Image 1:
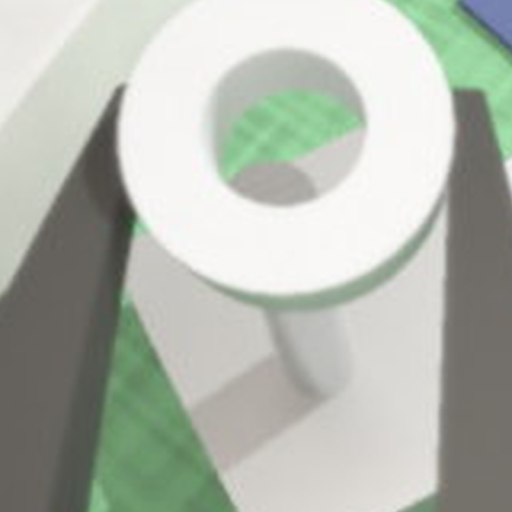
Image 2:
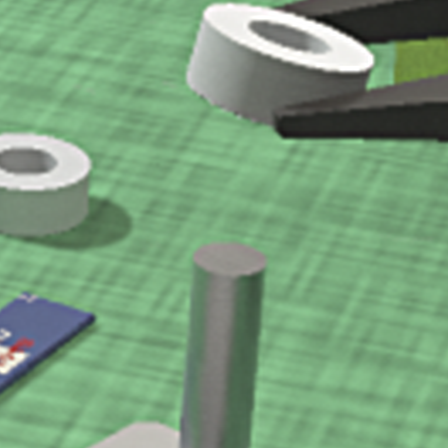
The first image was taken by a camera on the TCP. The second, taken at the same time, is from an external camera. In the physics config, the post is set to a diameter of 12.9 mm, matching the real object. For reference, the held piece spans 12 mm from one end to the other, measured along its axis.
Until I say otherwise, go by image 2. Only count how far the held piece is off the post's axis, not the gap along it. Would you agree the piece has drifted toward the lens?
No

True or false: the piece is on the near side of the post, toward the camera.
False

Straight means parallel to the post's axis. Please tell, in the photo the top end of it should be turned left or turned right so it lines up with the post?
left

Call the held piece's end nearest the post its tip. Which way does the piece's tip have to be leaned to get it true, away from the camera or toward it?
Away

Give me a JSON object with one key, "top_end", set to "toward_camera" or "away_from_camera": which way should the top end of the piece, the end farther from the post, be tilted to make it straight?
{"top_end": "toward_camera"}

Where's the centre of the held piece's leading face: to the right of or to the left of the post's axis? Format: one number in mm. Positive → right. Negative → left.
+4.5

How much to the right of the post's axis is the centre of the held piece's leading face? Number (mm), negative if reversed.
+4.5
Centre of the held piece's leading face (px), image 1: (296, 162)
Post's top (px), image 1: (267, 205)
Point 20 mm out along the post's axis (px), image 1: (240, 121)
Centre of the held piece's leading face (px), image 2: (269, 102)
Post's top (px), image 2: (230, 258)
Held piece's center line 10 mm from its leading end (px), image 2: (286, 48)
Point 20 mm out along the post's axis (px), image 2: (239, 154)
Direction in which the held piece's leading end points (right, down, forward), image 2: [-0.28, 0.90, 0.34]
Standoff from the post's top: 25.8 mm
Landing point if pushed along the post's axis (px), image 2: (258, 235)
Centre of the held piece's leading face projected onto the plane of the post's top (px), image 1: (324, 267)
